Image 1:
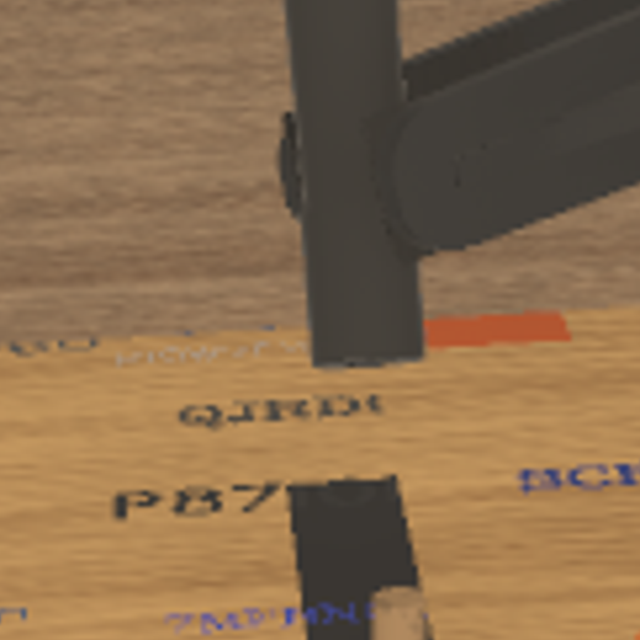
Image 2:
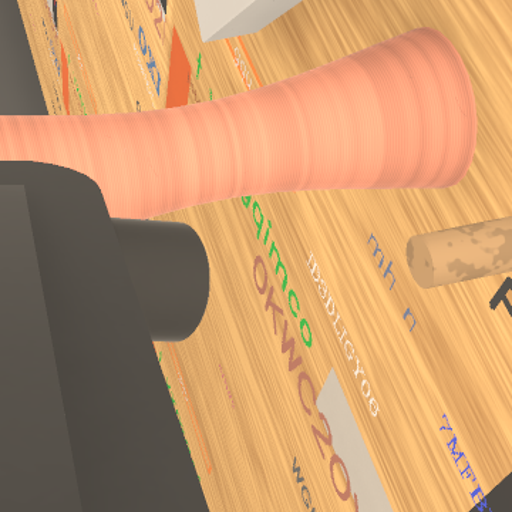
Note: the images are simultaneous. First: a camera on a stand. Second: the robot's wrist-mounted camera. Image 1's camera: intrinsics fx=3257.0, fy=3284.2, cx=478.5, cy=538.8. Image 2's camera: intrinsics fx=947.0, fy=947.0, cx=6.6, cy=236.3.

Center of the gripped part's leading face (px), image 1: [369, 363]
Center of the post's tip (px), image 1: [398, 597]
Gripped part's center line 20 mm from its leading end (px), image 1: [355, 181]
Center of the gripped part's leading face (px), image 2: [177, 281]
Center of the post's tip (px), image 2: [419, 262]
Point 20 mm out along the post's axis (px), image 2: [242, 298]
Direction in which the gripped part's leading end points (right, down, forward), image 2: [0.93, 0.05, 0.37]
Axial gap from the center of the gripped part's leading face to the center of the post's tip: 27 mm
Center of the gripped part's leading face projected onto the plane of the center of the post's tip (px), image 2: [419, 233]
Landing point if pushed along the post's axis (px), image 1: [379, 588]

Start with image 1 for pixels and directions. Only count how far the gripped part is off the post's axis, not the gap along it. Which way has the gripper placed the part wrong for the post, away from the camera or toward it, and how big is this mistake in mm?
Away from the camera, 3 mm.

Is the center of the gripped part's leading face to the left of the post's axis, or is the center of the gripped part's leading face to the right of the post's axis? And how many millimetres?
2 mm left

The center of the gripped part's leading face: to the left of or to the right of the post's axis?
Left

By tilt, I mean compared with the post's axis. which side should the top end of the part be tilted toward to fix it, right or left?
right

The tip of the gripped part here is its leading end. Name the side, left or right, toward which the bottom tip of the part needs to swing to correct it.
left

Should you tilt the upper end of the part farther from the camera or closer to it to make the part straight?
closer

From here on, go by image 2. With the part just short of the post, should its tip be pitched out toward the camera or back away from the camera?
Out toward the camera

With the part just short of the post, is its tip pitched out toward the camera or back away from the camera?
Back away from the camera
